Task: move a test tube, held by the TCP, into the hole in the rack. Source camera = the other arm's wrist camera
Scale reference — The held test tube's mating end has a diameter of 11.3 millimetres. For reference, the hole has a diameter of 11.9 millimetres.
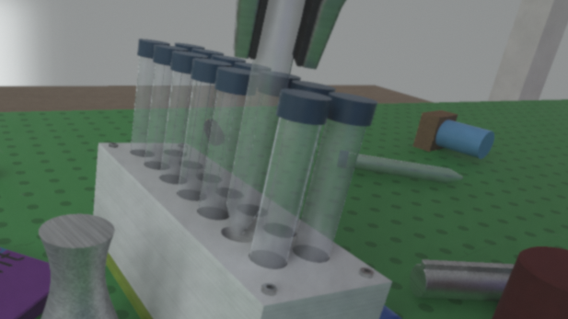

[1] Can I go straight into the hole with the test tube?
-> Yes. It's lined up and straight, so push it straight in.

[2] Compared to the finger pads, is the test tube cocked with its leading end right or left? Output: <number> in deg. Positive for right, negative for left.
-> 0
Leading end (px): [237, 233]
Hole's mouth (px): [238, 234]
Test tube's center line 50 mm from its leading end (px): [268, 80]
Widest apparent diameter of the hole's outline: 36 px
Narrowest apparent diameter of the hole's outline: 15 px
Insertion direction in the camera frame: [-0.15, 0.91, 0.39]
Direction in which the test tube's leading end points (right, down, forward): [-0.14, 0.91, 0.40]
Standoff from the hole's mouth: 0 mm
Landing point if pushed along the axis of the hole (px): [237, 234]
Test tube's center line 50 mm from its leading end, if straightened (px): [268, 80]
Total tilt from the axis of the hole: 0°
